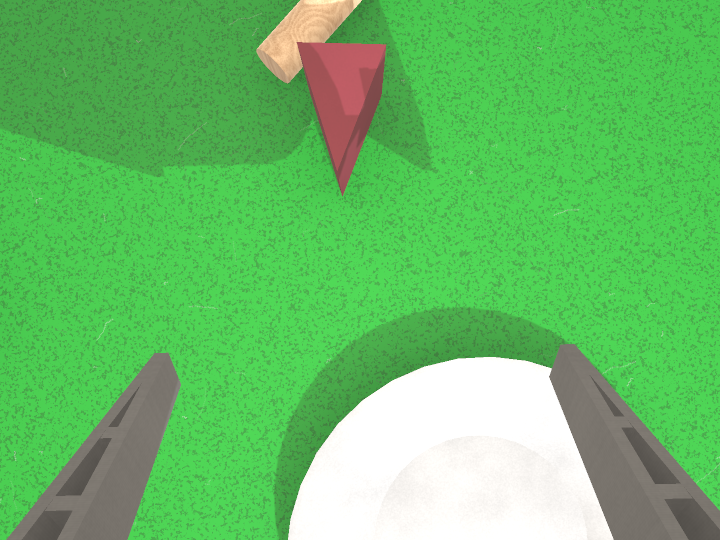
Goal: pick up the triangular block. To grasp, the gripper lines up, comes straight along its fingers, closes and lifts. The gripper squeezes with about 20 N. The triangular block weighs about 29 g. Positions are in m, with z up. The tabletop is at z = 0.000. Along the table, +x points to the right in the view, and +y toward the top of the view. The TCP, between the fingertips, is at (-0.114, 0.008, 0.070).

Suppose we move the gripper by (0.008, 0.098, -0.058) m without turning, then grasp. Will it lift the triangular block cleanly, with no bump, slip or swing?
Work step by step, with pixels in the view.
Open fingertips: (257, 113) and (510, 107)
Their height above the table: 0.012 m
Way in: clear.
The fingers overlap it by 0.043 m from their tips.
Width at the pads: 0.029 m
Once gripped, the pads press on it about 20° from head-on.
Weight: about 29 g
Center of mass: (342, 109)
The pads can hold that.
Answer: Yes.

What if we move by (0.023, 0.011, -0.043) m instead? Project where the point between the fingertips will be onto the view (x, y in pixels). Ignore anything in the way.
(424, 318)
